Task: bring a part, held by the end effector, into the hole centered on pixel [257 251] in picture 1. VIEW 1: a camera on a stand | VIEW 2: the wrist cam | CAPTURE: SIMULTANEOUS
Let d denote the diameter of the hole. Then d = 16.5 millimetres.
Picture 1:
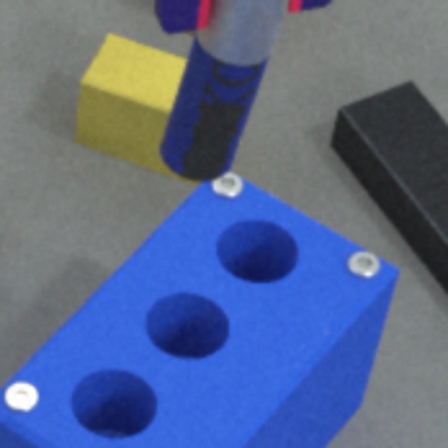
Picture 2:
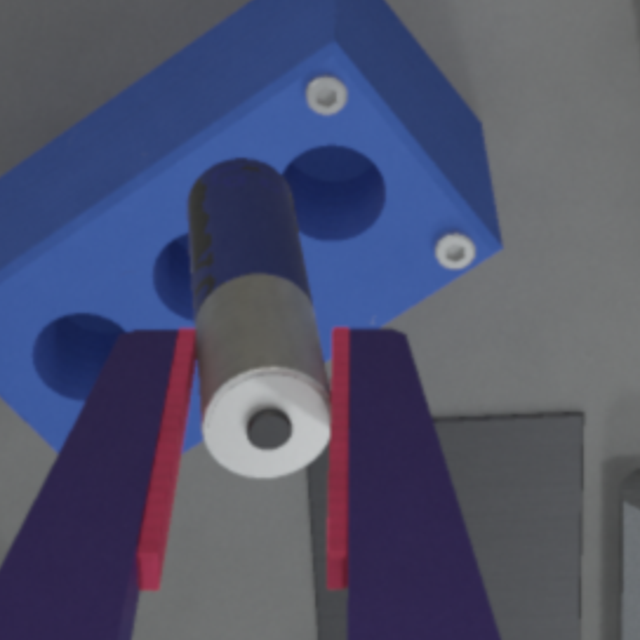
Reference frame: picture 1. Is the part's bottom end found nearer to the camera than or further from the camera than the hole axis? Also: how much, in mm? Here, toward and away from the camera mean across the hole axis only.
Further, 3.1 mm

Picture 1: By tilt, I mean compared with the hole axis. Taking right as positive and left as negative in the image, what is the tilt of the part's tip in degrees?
-7°

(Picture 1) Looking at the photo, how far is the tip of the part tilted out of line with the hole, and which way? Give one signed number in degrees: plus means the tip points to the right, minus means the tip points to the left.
-7°

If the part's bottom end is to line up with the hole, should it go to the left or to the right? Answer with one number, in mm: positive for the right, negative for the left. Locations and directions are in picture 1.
15.2

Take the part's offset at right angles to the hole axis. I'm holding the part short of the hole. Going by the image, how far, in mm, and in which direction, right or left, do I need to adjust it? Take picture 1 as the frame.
15.2 mm, right

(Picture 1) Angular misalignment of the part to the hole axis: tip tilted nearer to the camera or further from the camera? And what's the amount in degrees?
Nearer, 3 deg

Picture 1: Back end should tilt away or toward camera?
toward
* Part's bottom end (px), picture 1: (195,156)
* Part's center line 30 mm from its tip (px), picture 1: (234,39)
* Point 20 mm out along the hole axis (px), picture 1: (271,182)
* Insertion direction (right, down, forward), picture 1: [-0.02, 0.52, 0.85]
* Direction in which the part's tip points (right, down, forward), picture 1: [-0.15, 0.54, 0.83]
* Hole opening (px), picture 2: (331,194)
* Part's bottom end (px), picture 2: (239,203)
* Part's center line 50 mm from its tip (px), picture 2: (268,425)
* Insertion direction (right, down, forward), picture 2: [-0.04, -0.38, 0.92]
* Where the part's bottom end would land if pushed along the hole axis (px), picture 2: (249,137)
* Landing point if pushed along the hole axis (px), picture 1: (183,226)
